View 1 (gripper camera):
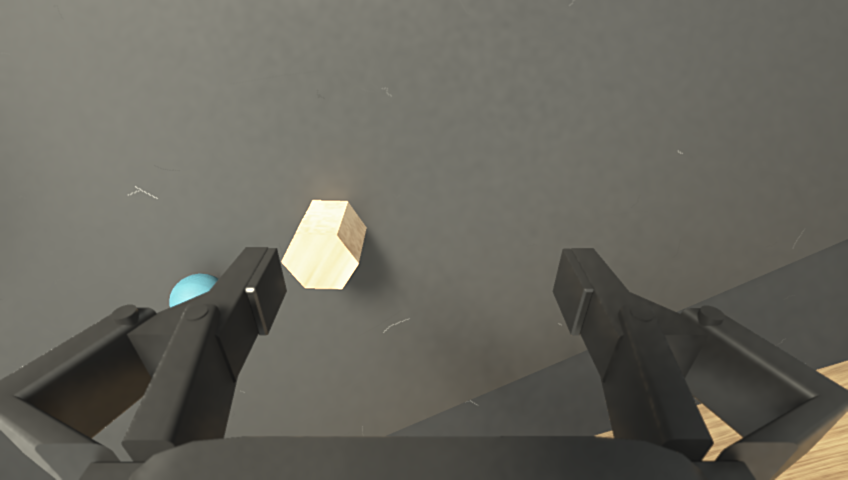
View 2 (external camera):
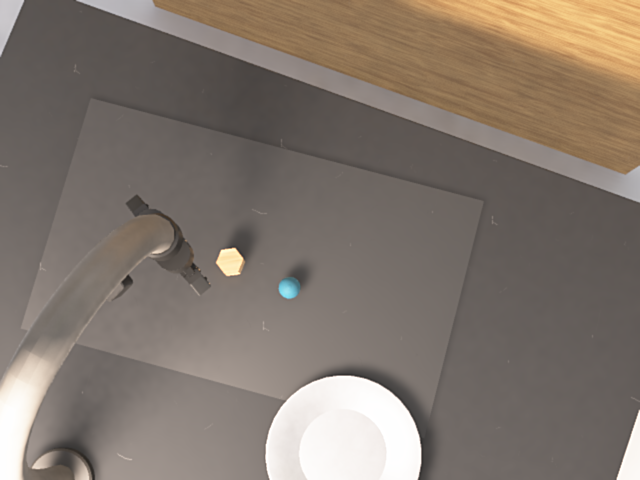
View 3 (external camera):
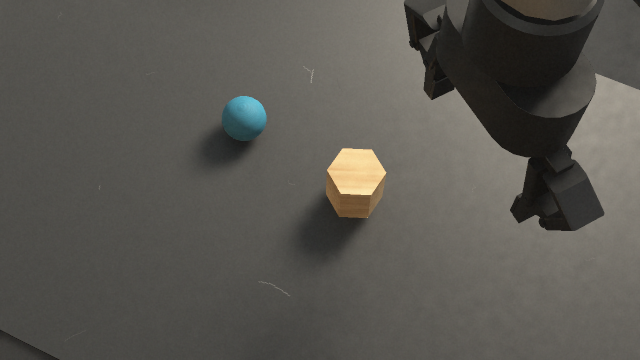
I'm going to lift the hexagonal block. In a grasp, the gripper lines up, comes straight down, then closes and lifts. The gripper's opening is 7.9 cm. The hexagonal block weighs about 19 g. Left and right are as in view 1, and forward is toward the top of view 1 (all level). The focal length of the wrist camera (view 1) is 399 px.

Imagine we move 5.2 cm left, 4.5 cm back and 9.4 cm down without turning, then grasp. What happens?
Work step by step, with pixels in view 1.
Open fingertips: (252, 232) and (397, 233)
Their height above the table: 0.9 cm
Way in: clear.
The fingers overlap it by 2.5 cm from their tips.
Width at the pads: 3.7 cm
Once gripped, the pads press on it head-on.
Weight: about 19 g
Center of mass: (327, 243), 0.2 cm horizontally from the middle of where it's gripped
The pads can hold that.
Answer: It's held firmly, and lifts cleanly.
